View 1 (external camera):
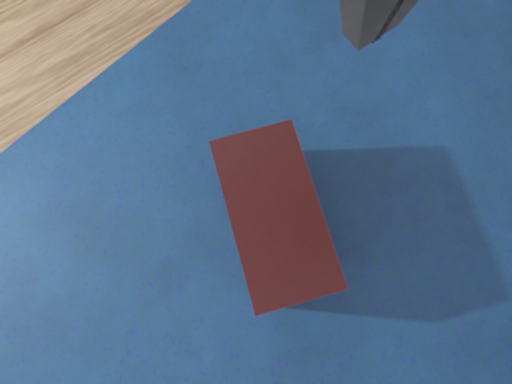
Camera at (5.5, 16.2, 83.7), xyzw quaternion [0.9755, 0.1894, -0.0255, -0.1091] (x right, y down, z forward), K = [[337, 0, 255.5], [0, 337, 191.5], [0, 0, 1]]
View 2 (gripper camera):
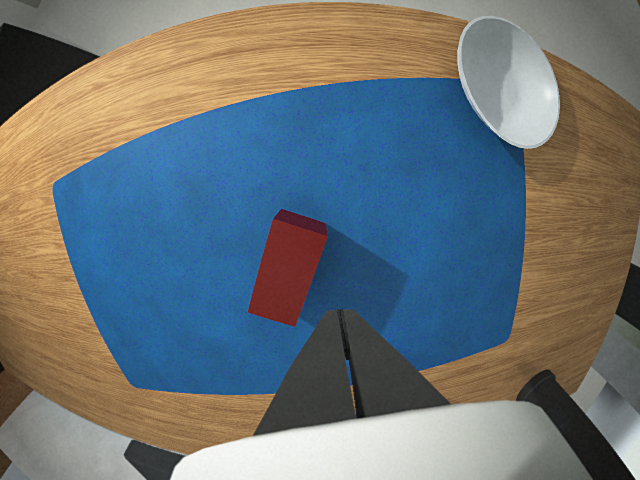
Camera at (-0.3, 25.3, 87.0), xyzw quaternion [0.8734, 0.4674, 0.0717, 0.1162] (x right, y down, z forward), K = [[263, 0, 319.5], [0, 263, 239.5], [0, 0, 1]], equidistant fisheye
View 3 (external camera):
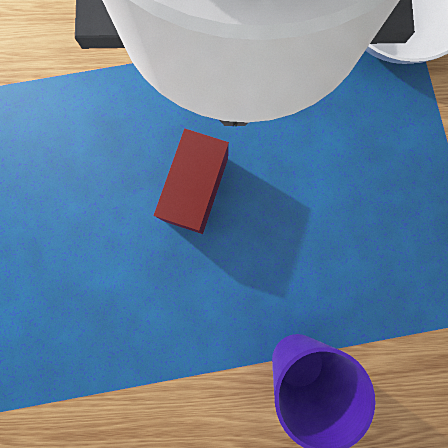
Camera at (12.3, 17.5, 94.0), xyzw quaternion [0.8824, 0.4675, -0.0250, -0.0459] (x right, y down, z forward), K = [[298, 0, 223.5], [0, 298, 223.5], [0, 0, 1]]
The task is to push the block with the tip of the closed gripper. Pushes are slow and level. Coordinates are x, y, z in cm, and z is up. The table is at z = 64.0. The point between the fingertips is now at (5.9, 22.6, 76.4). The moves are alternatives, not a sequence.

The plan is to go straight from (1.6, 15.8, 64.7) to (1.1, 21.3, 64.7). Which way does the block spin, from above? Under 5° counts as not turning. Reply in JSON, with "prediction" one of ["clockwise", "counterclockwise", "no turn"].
{"prediction": "clockwise"}

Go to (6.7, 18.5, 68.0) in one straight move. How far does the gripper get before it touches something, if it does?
About 8.7 cm

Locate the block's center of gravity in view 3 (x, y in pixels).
(194, 184)
